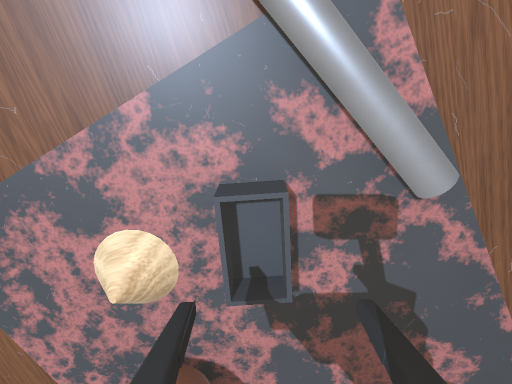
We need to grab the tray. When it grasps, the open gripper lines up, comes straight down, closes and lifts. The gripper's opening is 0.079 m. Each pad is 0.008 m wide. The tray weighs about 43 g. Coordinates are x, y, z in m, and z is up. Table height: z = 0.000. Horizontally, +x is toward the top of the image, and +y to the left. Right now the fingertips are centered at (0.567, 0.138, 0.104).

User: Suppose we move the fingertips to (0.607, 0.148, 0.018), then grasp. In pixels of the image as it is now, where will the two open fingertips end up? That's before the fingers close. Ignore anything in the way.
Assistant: (202, 182) and (308, 181)

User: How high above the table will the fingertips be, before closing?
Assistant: 0.018 m

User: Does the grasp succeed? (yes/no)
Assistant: no

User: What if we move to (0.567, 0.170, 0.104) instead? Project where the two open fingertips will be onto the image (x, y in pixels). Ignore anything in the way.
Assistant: (130, 307) and (291, 305)

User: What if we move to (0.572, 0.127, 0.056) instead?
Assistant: (226, 250) and (347, 248)

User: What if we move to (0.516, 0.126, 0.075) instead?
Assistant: (228, 342) and (351, 340)

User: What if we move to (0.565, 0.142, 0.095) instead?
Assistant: (192, 298) and (342, 296)

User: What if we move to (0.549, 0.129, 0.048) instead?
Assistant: (225, 273) and (337, 272)

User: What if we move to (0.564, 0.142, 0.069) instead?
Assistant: (201, 272) and (329, 270)

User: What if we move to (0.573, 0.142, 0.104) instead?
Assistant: (188, 296) and (350, 294)

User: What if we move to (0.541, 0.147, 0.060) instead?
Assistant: (197, 294) and (315, 292)
